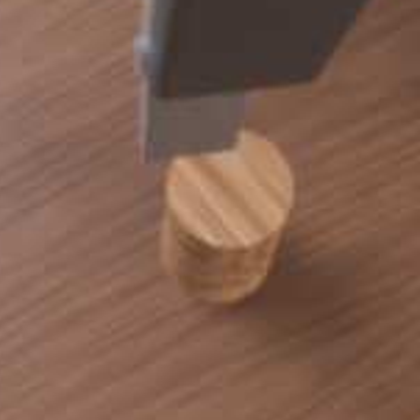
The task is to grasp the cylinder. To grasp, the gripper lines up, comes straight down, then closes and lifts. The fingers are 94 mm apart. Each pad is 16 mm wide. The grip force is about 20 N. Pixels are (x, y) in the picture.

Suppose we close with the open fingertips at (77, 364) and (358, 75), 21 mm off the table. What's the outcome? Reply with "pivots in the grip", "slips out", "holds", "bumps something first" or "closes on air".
holds
